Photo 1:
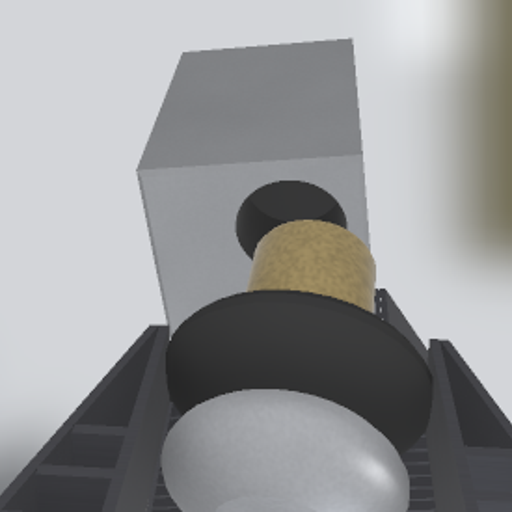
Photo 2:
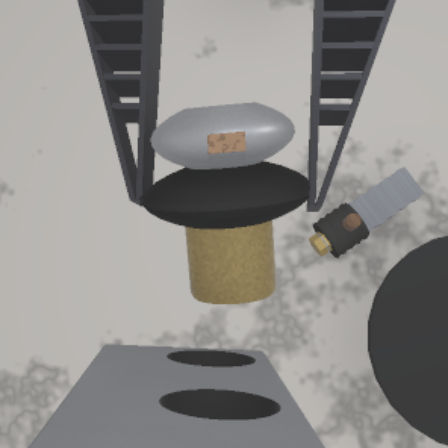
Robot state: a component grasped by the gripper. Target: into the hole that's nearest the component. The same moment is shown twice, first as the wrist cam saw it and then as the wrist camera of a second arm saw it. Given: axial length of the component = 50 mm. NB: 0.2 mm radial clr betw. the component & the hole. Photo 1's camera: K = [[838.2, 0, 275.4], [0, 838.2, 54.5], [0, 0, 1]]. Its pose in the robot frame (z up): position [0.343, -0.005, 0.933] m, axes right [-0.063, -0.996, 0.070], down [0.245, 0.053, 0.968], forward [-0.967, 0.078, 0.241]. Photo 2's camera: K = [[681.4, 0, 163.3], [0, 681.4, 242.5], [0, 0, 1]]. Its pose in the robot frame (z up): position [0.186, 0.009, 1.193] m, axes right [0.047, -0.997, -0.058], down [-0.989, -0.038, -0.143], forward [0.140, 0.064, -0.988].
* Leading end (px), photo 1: (315, 261)
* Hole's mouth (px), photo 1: (291, 228)
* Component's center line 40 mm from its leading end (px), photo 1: (285, 466)
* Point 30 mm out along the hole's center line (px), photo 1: (285, 327)
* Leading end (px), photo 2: (233, 292)
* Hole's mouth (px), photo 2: (211, 357)
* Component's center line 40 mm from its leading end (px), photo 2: (222, 143)
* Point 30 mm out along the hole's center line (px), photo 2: (215, 244)
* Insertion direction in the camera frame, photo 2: [-0.04, 1.00, 0.02]
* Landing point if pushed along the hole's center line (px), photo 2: (231, 356)
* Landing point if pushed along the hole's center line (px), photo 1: (315, 210)

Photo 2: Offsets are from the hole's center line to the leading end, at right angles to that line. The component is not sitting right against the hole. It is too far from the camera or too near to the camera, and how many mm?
Too far from the camera, by 4.4 mm.

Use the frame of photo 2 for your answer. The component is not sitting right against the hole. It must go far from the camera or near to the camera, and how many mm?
Near to the camera, by 4.4 mm.

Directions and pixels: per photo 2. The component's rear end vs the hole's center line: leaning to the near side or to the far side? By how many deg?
Near side, 11°

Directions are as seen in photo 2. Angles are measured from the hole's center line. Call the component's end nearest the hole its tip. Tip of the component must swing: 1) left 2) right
1

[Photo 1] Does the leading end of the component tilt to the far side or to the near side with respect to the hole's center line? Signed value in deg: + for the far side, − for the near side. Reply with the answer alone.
-12

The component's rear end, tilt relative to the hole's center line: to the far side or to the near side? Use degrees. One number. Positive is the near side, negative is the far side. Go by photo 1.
-12
